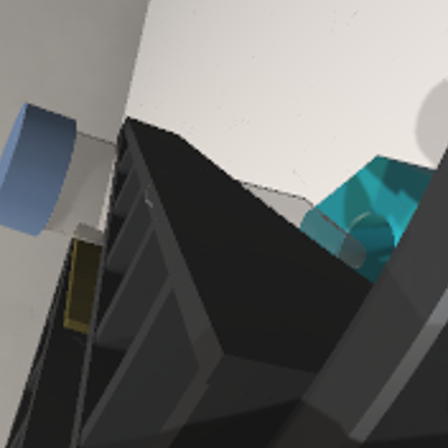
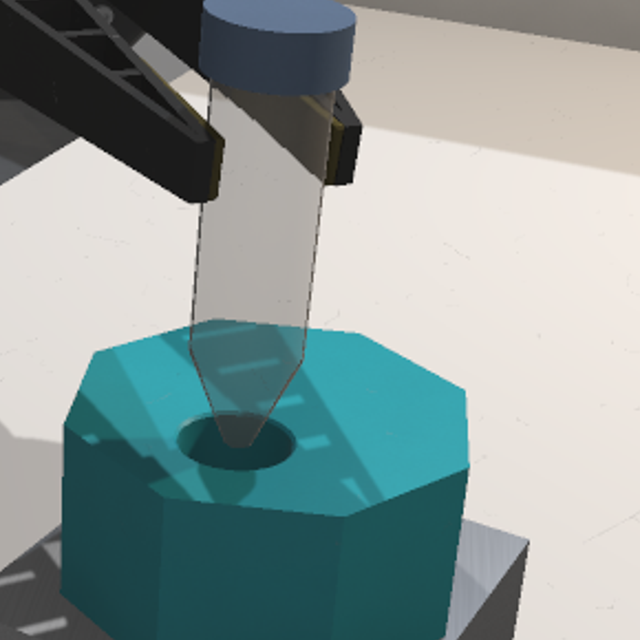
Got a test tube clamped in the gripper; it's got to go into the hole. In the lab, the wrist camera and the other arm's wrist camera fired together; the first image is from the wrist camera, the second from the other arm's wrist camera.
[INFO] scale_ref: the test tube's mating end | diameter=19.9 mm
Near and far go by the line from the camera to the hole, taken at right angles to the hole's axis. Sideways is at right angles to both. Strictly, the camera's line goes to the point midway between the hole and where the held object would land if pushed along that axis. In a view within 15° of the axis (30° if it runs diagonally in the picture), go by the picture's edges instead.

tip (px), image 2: (237, 441)
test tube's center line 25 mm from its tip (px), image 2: (250, 314)
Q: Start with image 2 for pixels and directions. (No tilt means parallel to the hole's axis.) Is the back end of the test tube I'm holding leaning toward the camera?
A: Yes.
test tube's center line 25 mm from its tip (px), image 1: (258, 235)
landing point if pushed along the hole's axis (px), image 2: (237, 442)
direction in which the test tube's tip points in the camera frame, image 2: [-0.09, 0.88, 0.46]
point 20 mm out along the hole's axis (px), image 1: (283, 244)
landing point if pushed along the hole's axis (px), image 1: (360, 257)
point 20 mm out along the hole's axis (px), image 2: (242, 337)
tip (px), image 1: (359, 256)
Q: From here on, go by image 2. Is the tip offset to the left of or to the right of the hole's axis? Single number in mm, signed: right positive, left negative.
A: 0
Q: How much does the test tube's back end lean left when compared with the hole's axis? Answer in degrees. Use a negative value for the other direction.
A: -1
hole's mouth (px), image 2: (235, 439)
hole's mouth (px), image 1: (362, 259)
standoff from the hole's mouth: 0 mm
